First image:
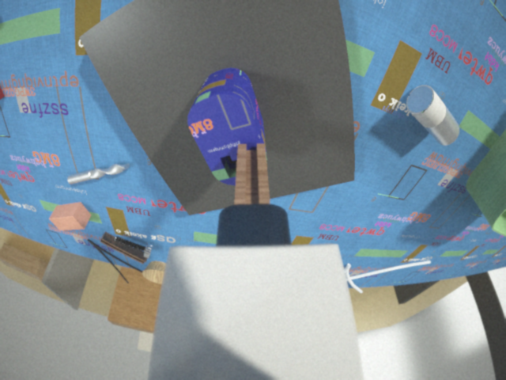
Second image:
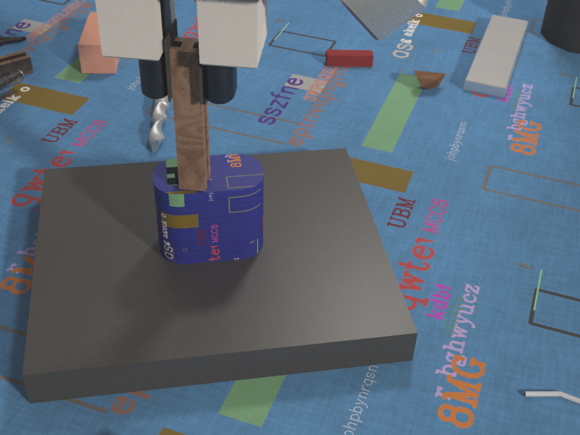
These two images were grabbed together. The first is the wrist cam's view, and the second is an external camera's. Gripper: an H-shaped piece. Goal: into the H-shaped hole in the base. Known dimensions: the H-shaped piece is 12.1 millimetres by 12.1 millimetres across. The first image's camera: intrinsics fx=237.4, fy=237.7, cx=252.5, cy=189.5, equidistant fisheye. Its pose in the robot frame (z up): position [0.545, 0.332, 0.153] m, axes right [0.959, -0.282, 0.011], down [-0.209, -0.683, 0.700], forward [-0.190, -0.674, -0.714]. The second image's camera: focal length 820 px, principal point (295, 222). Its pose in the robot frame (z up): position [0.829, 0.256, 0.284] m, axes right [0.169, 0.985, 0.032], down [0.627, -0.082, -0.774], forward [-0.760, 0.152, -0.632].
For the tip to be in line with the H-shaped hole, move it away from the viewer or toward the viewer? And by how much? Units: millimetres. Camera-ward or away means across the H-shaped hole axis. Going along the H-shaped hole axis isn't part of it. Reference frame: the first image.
away, 8.1 mm

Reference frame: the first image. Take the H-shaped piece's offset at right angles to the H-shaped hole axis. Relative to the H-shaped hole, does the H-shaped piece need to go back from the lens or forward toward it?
Back from the lens, 8.1 mm.

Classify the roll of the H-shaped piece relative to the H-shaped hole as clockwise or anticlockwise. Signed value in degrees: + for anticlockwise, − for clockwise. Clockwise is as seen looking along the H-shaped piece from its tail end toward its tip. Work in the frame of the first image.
-16

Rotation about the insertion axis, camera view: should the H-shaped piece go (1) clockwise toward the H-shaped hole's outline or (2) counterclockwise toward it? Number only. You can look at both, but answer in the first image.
2

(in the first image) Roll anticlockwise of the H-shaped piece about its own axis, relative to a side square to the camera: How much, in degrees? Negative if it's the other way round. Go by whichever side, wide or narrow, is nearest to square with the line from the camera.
0
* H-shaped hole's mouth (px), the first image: (237, 165)
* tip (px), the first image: (251, 154)
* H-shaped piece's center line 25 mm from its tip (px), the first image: (252, 192)
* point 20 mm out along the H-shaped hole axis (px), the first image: (235, 193)
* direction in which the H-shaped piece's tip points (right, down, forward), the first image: [-0.01, -0.70, 0.71]
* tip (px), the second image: (195, 182)
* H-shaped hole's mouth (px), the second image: (181, 175)
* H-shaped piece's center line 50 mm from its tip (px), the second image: (189, 84)
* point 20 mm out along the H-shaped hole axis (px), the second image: (179, 138)
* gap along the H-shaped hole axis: 2.0 mm
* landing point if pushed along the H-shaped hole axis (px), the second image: (195, 185)
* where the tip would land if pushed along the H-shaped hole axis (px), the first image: (251, 152)
